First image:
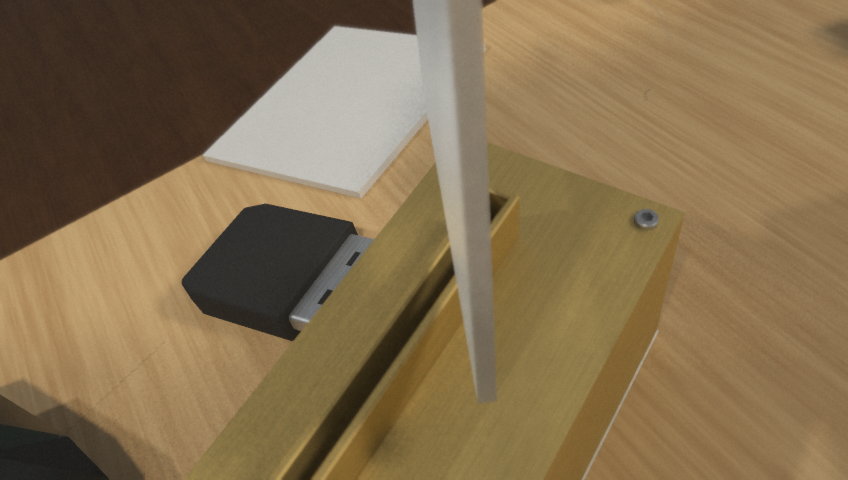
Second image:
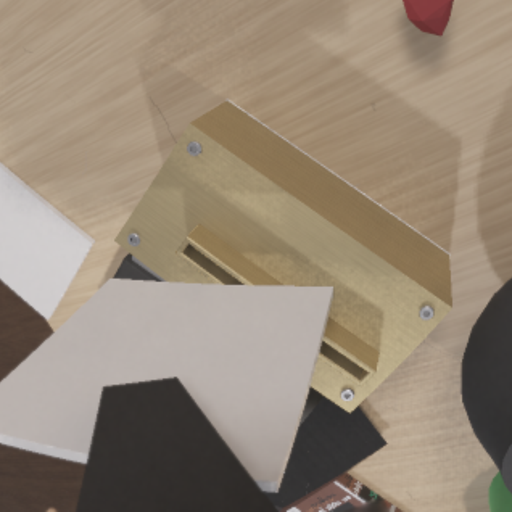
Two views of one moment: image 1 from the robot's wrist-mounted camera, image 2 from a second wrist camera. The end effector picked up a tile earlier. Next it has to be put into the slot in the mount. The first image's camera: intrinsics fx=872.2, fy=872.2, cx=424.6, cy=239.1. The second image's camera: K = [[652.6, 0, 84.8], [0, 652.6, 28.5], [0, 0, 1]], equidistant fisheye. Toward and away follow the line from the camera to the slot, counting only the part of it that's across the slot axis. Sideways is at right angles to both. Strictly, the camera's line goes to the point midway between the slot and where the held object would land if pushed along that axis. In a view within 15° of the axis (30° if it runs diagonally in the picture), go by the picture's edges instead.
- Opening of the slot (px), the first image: (399, 331)
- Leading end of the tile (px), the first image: (454, 224)
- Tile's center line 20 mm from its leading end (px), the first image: (447, 137)
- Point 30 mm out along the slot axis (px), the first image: (379, 202)
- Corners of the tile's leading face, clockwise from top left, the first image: (423, 91), (437, 89), (496, 400), (477, 403)
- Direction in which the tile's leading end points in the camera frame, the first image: [0.08, 0.61, 0.79]
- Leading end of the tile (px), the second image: (217, 288)
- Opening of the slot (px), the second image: (275, 315)
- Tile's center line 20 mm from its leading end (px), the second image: (195, 322)
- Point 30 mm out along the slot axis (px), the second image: (247, 369)
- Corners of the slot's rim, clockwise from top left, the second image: (188, 244), (368, 373), (360, 381), (181, 253)
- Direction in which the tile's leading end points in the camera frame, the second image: [0.44, -0.09, 0.89]
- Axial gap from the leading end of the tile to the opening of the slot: 6.4 mm
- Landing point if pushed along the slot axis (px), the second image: (223, 279)
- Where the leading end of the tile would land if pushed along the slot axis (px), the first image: (456, 249)
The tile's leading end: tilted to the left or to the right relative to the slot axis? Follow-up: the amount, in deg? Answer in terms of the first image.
1 deg right
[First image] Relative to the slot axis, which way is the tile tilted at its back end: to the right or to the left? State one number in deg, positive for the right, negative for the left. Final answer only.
-1
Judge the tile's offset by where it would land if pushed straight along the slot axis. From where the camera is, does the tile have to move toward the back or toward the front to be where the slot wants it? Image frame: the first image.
front
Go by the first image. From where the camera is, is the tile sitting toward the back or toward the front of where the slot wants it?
back
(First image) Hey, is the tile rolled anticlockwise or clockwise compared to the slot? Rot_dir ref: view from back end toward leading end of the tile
Anticlockwise
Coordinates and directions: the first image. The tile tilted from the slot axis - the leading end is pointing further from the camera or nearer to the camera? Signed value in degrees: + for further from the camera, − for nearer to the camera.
+2
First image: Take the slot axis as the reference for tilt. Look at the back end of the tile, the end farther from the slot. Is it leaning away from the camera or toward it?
Toward it
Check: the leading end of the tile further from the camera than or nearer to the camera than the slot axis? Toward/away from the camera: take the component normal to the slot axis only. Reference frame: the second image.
Nearer
